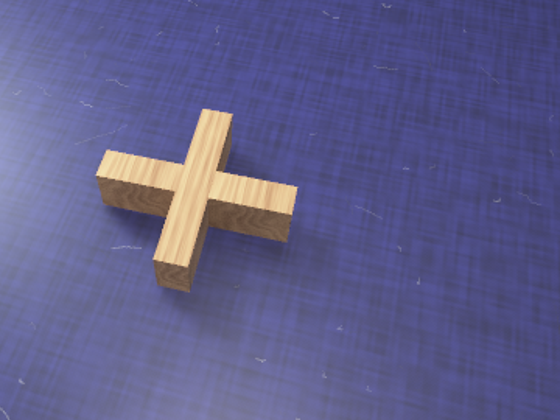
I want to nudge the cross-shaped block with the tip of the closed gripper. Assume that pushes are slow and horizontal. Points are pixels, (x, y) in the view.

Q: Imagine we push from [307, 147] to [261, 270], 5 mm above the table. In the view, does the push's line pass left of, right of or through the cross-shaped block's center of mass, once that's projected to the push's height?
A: Right of it

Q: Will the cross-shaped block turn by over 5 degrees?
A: Yes.
